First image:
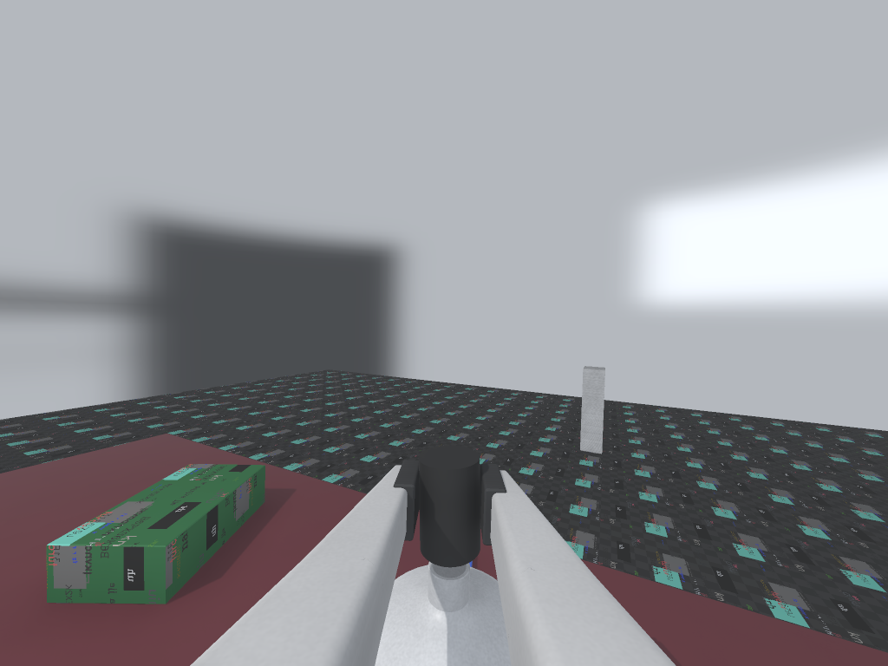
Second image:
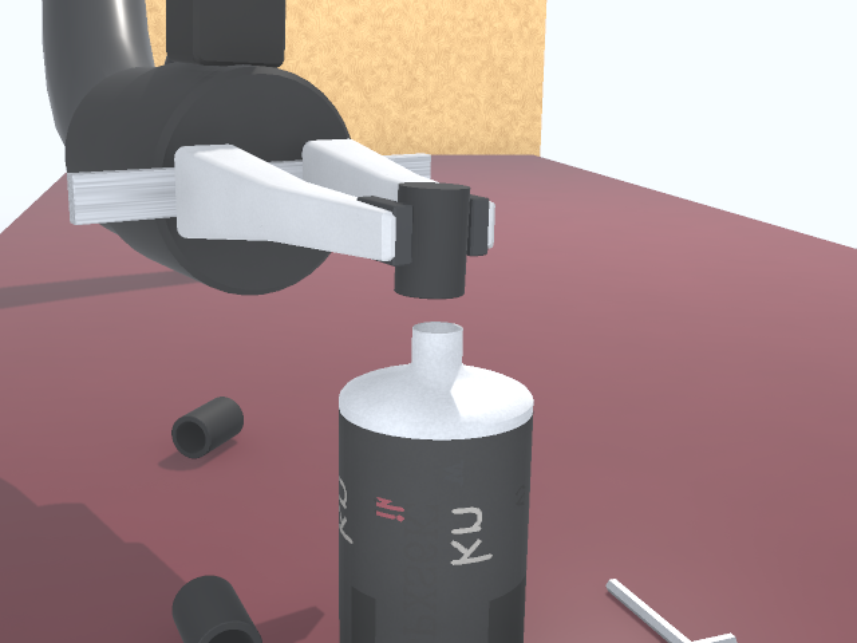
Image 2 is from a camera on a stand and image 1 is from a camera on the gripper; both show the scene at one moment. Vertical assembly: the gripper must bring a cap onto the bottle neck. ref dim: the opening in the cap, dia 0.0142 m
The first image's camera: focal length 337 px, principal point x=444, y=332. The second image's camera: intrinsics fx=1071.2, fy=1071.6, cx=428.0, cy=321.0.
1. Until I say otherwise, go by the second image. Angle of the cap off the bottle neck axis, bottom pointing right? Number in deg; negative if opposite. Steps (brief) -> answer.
Bottom at x=429, y=292
20 mm back along its center line: x=432, y=217
If it were straight, that would be at x=430, y=217
The difference has a component of 2.2 px right
At about 3.83 px/mm, that's 2.2 / 3.83 = 0.6 mm
Its back end leans asin(0.6 / 20) = 2° that way, so its bottom points left
Final answer: -2

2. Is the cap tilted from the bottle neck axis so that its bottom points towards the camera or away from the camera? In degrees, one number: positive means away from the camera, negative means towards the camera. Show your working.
If it were straight, the cap would be seen about 78° from end-on
It's seen about 79° from end-on
Its back end leans 79 - 78 = 1° away from the camera, so its bottom points towards the camera
Final answer: -1

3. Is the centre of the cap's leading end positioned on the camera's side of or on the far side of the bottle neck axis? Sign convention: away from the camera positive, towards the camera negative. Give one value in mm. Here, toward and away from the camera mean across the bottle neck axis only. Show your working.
The second image: bottom at x=429, y=292, bottle neck at x=437, y=327
The first image: bottom at x=450, y=546, bottle neck at x=449, y=565
Let g be the gap along the axis, d the offset away from the second image's camera, and s the offset to the right in the second image
s ≈ -2.4 mm
In the second image it looks 9.2 mm out along the axis: 0.97 g + 0.24 d = 9.2
In the first image it looks 4.8 mm out along the axis: 0.81 g - 0.47 d + 0.35 s = 4.8
Solving: g = 8.7 mm, d = 3.0 mm
Final answer: +3.0
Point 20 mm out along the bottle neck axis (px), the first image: x=450, y=504
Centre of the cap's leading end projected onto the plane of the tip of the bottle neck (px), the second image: x=428, y=324
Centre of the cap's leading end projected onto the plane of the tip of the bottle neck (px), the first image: x=449, y=573

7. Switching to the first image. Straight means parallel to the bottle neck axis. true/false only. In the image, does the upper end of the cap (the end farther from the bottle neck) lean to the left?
true

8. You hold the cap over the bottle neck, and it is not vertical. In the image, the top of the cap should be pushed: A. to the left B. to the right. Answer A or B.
B
